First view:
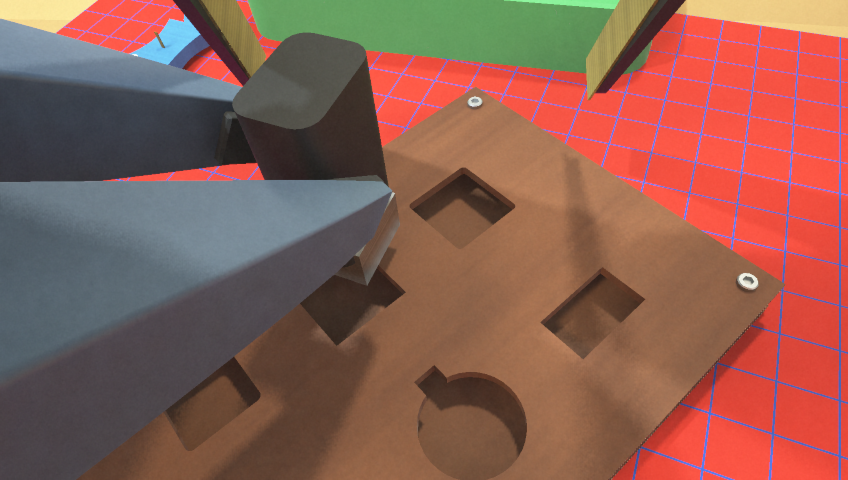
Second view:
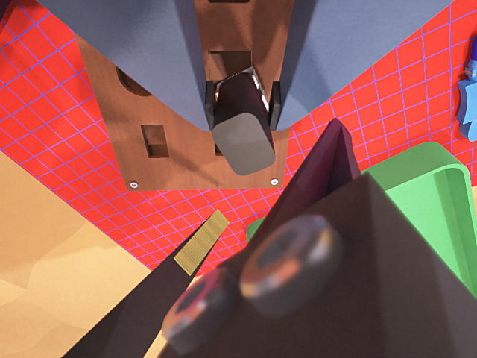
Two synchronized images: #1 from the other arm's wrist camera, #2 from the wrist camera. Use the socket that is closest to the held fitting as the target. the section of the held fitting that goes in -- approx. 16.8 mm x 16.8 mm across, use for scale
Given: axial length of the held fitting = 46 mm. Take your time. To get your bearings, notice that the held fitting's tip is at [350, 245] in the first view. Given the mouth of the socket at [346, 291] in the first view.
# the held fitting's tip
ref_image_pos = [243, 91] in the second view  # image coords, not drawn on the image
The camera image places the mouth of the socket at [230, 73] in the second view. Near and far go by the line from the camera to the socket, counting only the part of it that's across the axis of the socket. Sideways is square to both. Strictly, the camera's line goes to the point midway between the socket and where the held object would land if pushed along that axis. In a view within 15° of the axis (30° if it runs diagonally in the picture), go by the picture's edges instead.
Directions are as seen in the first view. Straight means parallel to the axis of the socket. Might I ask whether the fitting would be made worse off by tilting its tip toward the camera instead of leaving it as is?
No
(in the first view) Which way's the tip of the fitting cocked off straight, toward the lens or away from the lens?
Away
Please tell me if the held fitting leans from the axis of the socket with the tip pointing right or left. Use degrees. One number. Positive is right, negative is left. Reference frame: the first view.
-1
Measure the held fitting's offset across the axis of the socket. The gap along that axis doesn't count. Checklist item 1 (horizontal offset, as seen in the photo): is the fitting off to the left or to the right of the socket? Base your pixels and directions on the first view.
Right
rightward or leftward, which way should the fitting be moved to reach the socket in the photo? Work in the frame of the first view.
leftward
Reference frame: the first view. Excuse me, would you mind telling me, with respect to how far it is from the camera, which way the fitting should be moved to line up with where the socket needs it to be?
Nearer the camera
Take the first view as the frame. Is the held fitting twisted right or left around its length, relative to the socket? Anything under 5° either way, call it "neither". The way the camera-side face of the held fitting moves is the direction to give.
right
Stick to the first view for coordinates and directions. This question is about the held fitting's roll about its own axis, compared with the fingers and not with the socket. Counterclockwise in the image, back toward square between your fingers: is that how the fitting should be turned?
No
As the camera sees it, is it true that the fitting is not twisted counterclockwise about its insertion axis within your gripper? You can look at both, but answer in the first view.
No
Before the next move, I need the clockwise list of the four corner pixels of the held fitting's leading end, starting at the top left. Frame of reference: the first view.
[335, 208], [397, 227], [366, 285], [300, 263]
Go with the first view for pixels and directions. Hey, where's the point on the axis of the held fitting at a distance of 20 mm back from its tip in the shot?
[332, 185]
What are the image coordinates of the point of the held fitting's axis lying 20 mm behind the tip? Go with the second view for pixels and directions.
[243, 111]
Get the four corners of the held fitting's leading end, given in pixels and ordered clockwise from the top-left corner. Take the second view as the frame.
[218, 83], [252, 66], [267, 99], [235, 114]
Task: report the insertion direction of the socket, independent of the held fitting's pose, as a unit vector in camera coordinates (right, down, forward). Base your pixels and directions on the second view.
[-0.04, -0.62, 0.78]
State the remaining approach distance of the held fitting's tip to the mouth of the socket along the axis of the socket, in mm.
5.5 mm
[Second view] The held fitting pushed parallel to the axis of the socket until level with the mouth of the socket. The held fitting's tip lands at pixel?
[242, 87]
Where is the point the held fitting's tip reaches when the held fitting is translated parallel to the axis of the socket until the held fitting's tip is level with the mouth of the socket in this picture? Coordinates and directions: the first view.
[354, 259]
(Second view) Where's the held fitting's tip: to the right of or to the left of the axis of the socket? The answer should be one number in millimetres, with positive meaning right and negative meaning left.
5.1
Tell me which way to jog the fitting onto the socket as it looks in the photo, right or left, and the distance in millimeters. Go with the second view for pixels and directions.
Left, 5.1 millimeters
